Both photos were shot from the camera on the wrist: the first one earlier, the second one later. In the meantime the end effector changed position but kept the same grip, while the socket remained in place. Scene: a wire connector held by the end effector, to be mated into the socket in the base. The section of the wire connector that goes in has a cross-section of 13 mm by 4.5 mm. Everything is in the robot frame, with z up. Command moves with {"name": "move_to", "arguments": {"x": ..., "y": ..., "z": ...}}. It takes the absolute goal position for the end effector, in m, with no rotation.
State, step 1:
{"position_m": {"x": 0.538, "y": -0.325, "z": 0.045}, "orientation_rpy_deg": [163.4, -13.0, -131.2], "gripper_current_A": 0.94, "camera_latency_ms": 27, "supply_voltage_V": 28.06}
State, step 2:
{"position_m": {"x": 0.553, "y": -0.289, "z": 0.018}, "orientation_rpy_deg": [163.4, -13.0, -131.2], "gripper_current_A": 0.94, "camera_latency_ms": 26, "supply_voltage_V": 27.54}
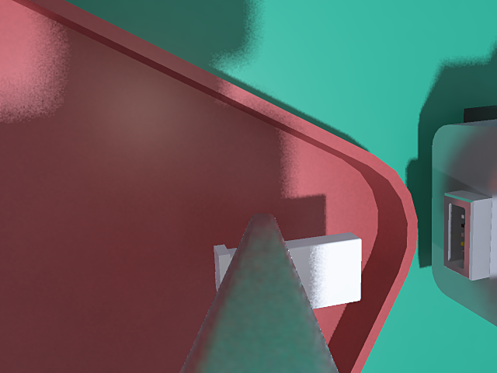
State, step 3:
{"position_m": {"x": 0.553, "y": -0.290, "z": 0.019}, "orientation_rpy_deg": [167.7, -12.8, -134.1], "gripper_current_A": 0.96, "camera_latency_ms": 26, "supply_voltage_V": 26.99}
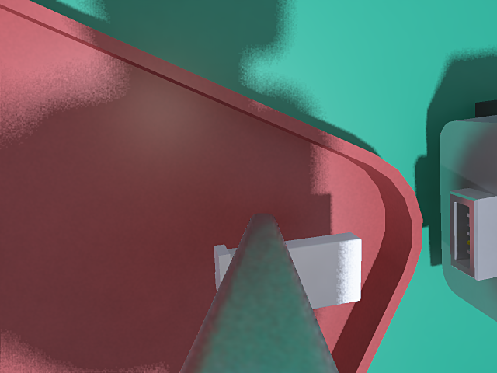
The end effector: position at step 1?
{"x": 0.538, "y": -0.325, "z": 0.045}

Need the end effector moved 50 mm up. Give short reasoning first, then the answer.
Now at {"x": 0.553, "y": -0.290, "z": 0.019}
Move by {"x": 0.000, "y": 0.000, "z": 0.050}
x: 0.553 + 0.000 = 0.553
y: -0.290 + 0.000 = -0.290
z: 0.019 + 0.050 = 0.069
Final answer: {"name": "move_to", "arguments": {"x": 0.553, "y": -0.290, "z": 0.069}}
